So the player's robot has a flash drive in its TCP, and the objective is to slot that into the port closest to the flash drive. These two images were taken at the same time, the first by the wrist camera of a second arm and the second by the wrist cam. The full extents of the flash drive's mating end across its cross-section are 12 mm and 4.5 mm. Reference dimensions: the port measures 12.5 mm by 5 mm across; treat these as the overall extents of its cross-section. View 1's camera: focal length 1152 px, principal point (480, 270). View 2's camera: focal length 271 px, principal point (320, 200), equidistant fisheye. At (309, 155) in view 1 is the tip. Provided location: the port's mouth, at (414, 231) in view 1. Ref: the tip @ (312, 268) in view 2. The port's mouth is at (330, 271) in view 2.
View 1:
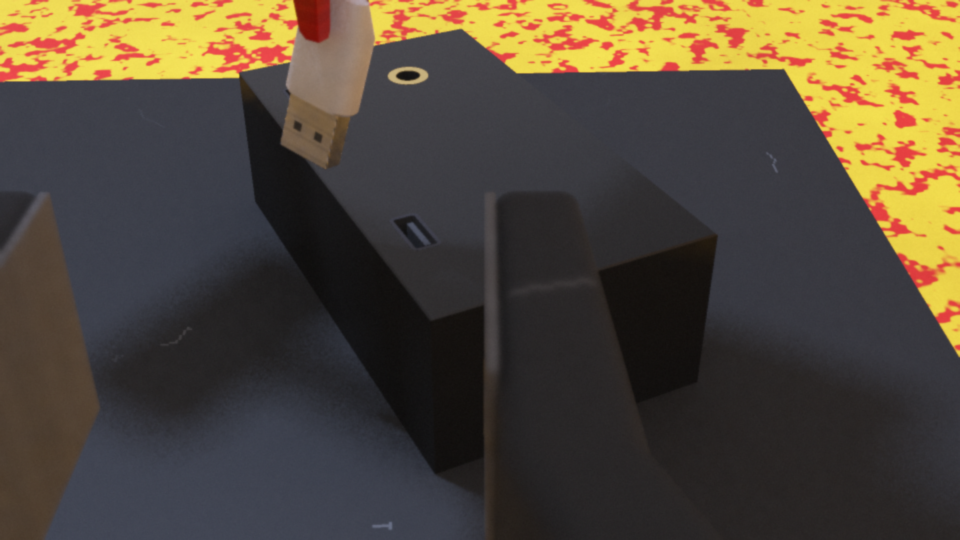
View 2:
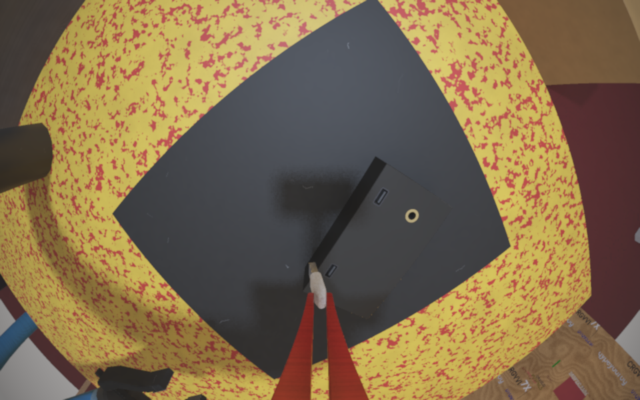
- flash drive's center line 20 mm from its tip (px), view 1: (329, 62)
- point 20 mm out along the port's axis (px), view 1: (411, 148)
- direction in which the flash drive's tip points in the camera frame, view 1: [-0.26, 0.84, 0.48]
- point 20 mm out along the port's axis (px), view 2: (331, 284)
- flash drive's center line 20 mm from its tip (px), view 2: (317, 288)
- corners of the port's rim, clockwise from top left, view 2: (332, 263), (337, 266), (329, 277), (324, 275)
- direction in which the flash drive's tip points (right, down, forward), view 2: [-0.21, -0.44, 0.87]
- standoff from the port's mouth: 21 mm
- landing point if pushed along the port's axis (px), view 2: (312, 255)
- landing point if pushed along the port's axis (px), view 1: (317, 242)
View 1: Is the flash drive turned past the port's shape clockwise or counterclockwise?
counterclockwise
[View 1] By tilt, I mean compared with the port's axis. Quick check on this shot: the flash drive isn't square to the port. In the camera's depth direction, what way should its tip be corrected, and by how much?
Away from the camera, 3°
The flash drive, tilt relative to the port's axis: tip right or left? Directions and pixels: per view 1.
left
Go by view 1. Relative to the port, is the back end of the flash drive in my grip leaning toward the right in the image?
Yes
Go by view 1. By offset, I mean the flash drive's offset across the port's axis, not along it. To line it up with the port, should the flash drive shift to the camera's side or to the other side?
the other side
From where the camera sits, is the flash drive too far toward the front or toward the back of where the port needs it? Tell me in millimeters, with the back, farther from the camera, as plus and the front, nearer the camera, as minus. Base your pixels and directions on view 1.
-2 mm
